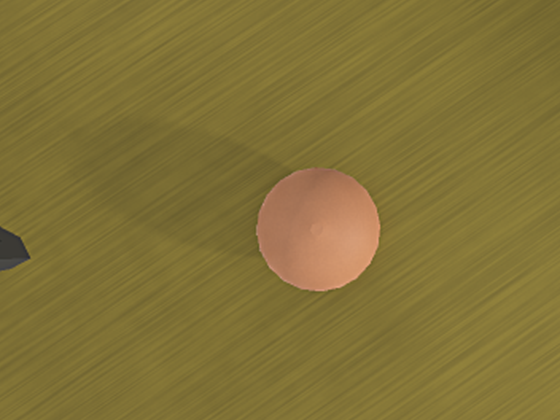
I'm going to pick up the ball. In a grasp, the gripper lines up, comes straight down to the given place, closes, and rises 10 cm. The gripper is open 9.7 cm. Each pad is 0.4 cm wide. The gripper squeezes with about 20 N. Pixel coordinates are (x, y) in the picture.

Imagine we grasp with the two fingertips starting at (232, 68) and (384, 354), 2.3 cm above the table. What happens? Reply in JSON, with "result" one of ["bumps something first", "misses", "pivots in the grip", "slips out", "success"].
{"result": "success"}
